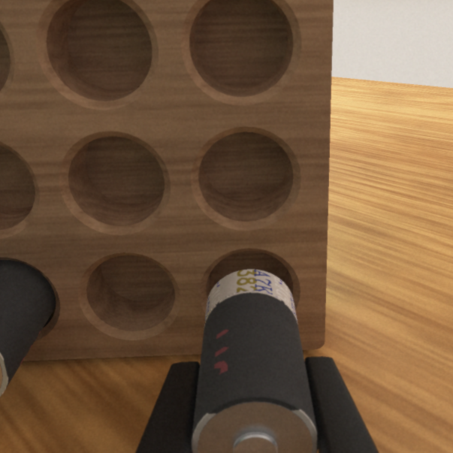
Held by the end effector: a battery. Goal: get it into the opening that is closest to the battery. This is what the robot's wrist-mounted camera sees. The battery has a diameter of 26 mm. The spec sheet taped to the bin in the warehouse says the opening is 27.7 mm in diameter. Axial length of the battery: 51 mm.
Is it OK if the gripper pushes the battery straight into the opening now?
Yes. It's lined up and straight, so slide it straight in.
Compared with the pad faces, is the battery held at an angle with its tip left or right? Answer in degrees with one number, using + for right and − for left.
0
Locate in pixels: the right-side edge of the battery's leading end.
[293, 305]
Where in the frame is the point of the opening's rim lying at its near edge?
[248, 254]
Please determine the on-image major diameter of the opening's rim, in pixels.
88 px
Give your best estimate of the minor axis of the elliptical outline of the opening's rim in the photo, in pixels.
76 px
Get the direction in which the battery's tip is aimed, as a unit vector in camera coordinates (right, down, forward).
[-0.03, -0.34, 0.94]
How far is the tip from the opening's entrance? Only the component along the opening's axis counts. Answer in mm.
7.8 mm
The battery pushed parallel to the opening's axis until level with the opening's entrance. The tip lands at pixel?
[249, 292]
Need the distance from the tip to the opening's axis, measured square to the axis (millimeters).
0.3 mm
